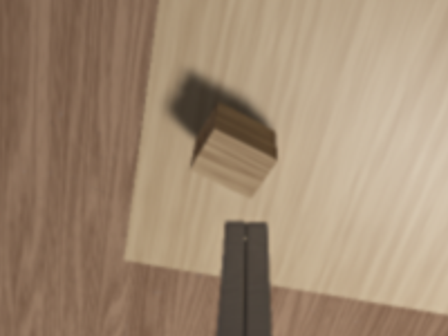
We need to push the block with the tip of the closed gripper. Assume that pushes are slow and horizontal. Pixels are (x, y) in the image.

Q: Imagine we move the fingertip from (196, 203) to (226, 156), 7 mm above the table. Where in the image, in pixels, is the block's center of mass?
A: (234, 149)

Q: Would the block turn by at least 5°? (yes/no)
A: no
